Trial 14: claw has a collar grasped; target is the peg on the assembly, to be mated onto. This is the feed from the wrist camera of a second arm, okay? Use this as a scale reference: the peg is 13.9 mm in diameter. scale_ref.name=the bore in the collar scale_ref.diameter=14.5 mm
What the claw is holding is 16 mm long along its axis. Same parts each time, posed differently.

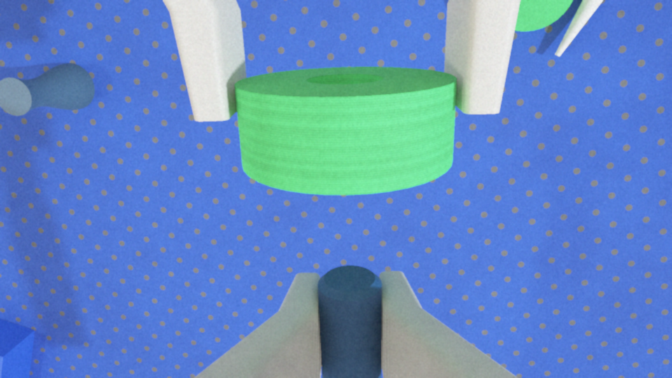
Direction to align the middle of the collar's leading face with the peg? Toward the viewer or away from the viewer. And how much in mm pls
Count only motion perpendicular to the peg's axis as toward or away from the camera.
0.0 mm
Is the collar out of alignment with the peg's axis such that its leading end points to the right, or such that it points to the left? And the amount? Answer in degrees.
0°
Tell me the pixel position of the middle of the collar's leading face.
(346, 159)
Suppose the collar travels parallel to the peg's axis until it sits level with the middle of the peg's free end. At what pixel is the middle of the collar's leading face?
(349, 277)

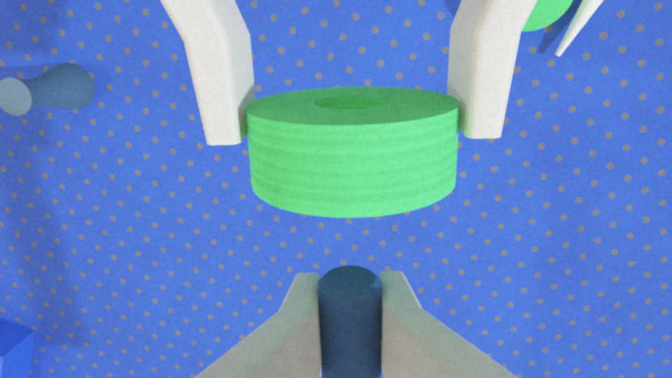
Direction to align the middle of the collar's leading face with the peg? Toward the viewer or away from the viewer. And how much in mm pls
1.8 mm toward
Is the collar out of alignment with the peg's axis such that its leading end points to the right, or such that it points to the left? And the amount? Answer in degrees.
0°
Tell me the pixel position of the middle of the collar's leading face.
(352, 178)
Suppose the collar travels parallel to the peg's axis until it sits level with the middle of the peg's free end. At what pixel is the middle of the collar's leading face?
(354, 273)

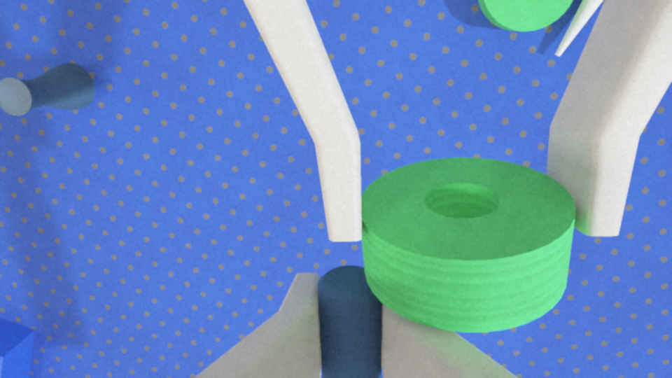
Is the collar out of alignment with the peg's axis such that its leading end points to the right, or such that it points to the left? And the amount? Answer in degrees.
3° right
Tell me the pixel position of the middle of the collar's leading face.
(461, 264)
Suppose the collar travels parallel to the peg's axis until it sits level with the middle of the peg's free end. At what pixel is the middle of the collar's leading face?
(460, 277)

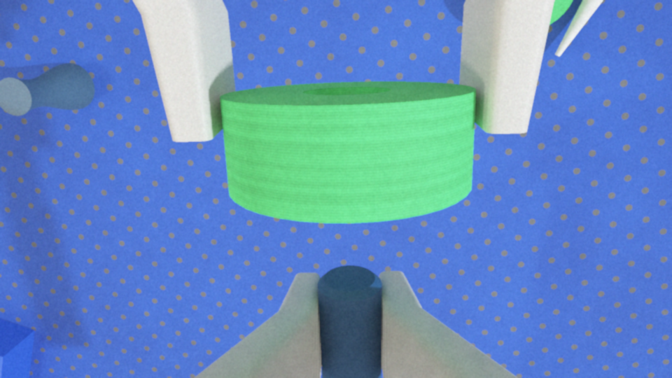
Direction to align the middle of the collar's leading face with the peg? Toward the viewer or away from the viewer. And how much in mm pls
13.6 mm away
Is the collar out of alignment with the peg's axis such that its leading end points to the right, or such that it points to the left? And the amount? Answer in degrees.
0°
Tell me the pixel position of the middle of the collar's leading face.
(349, 183)
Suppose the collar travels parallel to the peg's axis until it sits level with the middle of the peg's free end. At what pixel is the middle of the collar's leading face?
(352, 314)

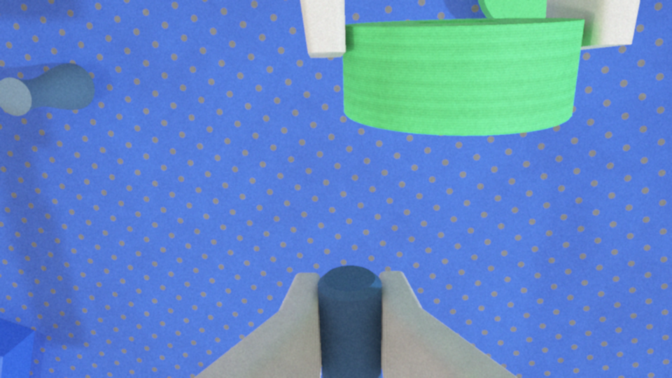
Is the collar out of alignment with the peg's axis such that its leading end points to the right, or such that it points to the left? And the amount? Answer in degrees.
0°
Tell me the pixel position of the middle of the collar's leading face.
(452, 109)
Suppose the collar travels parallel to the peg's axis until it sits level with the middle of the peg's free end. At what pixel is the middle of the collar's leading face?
(443, 279)

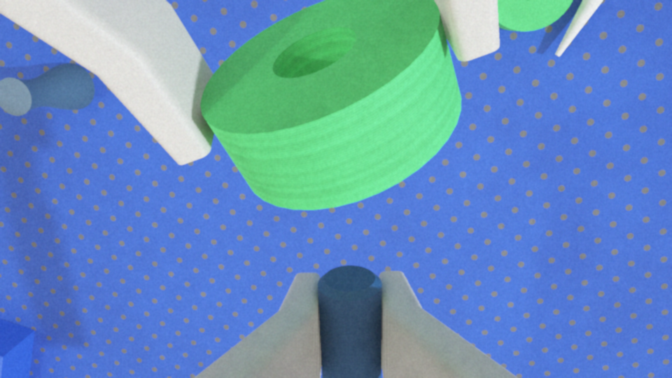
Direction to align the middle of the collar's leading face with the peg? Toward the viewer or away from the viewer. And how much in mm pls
6.5 mm away
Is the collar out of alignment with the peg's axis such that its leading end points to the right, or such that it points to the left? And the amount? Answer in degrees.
19° right
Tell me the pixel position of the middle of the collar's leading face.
(347, 127)
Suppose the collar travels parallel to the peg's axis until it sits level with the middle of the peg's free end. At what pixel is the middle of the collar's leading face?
(350, 294)

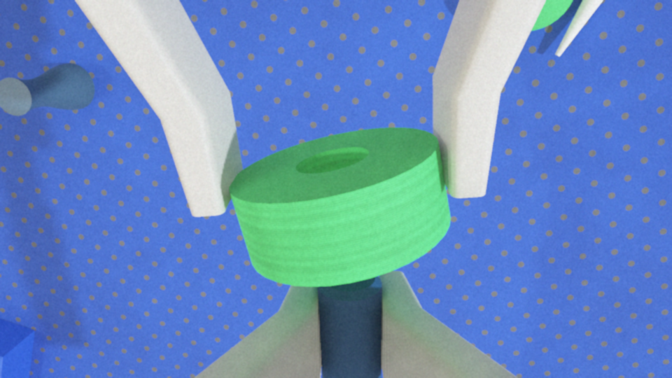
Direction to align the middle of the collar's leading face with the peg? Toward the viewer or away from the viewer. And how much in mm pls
2.3 mm away
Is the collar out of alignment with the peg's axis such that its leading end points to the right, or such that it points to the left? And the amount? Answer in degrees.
11° right
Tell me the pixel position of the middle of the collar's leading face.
(349, 232)
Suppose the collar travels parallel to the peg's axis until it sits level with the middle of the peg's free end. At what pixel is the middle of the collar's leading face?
(350, 283)
